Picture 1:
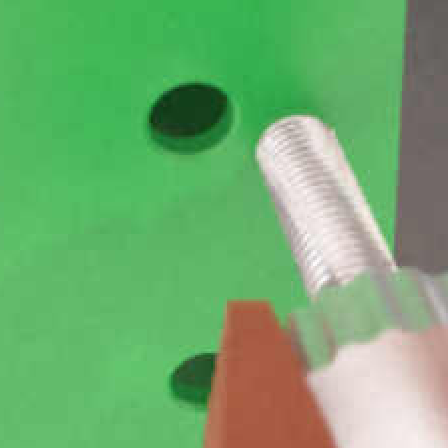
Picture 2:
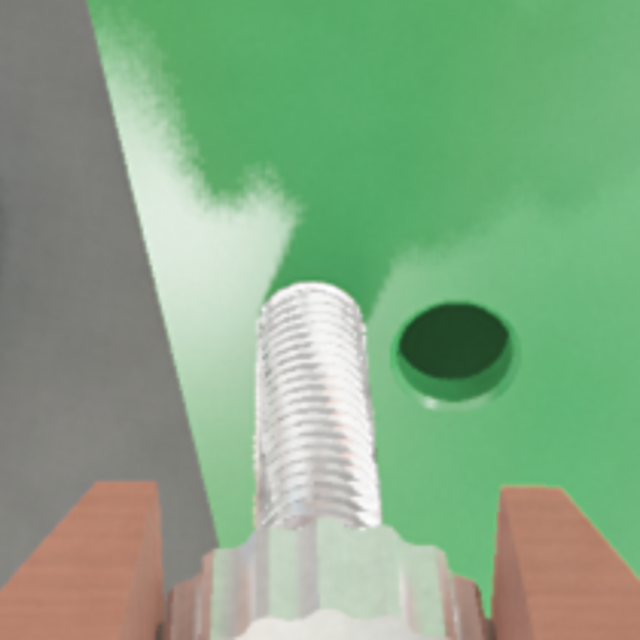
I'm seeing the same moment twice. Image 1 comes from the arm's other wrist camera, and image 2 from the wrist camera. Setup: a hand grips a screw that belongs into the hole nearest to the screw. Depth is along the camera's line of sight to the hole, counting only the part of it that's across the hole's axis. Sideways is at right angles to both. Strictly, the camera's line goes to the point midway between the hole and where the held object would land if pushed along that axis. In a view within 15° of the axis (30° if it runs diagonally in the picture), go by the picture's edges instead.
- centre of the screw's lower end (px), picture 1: (295, 146)
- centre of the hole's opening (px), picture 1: (192, 122)
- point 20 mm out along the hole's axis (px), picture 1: (232, 244)
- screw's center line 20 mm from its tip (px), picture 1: (343, 262)
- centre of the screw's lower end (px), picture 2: (310, 325)
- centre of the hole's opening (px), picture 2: (455, 357)
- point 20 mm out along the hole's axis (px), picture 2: (475, 520)
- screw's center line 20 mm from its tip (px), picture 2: (317, 498)
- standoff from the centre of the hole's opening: 0 mm
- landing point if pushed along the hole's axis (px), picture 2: (310, 323)
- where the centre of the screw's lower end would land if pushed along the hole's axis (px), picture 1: (294, 144)

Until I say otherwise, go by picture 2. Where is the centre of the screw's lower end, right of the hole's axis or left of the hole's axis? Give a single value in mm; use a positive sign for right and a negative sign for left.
-11

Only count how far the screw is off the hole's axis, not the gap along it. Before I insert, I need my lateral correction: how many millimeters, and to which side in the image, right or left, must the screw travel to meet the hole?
11 mm, right

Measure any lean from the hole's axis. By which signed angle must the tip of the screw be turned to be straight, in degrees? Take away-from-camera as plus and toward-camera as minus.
+3°

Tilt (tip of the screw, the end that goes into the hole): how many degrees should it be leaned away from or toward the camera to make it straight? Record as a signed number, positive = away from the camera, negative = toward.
3°

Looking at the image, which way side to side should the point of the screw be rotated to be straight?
Right

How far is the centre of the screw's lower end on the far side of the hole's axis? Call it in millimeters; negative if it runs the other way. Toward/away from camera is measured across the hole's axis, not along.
-3

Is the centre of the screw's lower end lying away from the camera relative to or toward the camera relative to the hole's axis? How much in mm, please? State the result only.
toward, 3 mm
